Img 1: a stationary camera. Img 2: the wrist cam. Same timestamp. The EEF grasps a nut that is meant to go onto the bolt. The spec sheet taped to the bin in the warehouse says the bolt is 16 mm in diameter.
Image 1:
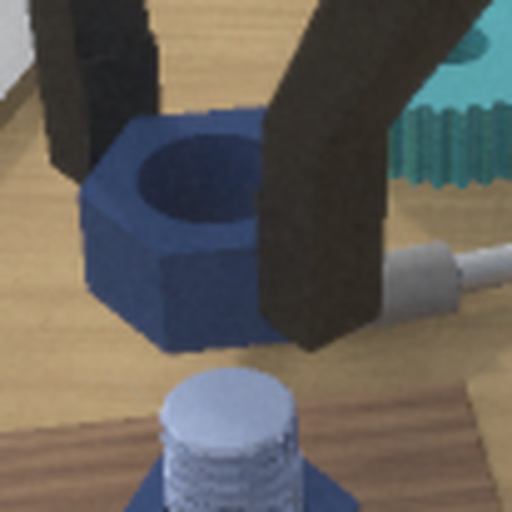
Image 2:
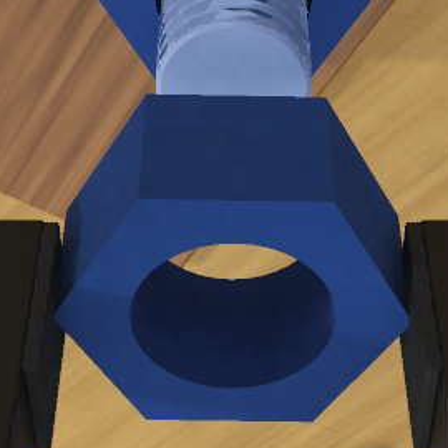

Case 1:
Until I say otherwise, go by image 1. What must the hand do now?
It's lined up and straight, so push it straight on.
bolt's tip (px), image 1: x=228, y=407
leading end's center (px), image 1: x=220, y=279
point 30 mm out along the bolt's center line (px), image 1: x=215, y=193
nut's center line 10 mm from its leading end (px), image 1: x=215, y=205
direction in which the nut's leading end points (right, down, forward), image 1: [-0.02, 0.73, 0.69]
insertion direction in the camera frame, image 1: [-0.02, 0.73, 0.69]
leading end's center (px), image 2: x=232, y=211
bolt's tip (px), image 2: x=233, y=89
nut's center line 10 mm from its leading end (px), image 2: x=232, y=289
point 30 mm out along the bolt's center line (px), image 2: x=234, y=303
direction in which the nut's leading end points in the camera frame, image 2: [0.00, -0.70, 0.71]
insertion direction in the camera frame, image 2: [0.00, -0.70, 0.71]
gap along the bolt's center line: 18.3 mm
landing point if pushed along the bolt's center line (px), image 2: x=232, y=90
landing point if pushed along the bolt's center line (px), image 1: x=228, y=406
